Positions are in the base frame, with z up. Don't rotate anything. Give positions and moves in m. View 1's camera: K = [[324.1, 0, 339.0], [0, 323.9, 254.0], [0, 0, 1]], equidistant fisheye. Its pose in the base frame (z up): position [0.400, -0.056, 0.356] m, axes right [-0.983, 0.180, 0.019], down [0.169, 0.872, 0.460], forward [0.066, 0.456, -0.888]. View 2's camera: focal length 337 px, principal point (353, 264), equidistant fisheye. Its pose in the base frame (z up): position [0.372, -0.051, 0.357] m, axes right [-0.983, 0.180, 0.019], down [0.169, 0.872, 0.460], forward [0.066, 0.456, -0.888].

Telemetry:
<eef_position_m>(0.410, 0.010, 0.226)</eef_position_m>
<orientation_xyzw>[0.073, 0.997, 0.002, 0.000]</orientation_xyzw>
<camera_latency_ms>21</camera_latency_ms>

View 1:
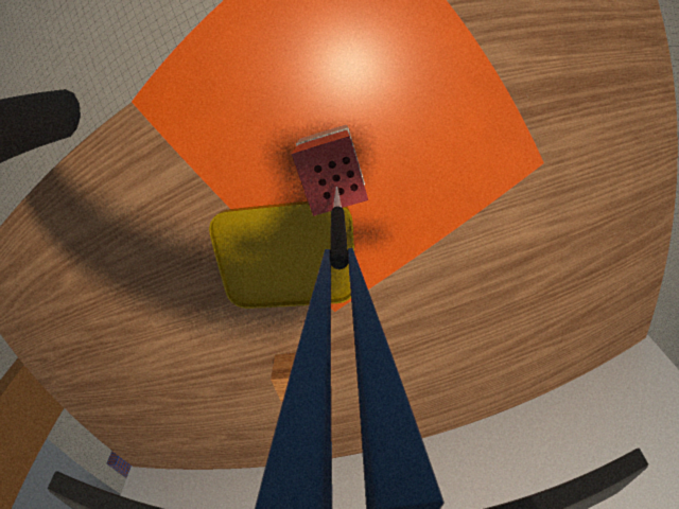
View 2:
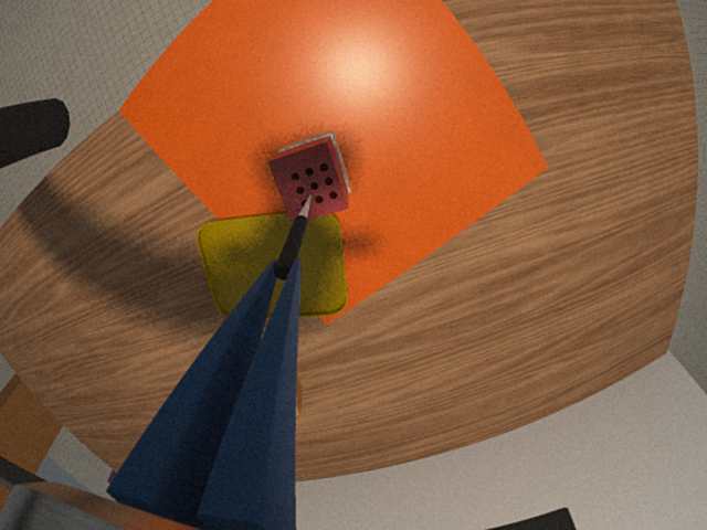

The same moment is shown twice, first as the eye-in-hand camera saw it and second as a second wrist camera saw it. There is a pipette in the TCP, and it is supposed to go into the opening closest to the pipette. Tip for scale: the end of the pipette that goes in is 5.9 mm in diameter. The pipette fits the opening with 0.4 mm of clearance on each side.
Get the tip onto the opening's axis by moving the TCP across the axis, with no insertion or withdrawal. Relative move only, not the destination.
(0.000, 0.000, 0.000)
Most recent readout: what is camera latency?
21 ms
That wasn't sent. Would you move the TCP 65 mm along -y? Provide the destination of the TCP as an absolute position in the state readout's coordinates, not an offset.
(0.410, -0.055, 0.226)
